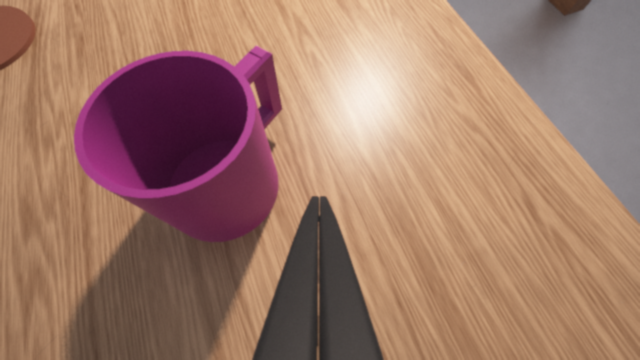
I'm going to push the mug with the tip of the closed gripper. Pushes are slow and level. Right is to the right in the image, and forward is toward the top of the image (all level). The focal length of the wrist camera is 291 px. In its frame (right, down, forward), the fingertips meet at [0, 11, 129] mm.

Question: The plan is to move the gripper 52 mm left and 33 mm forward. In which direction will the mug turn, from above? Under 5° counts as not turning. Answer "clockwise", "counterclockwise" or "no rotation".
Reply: no rotation
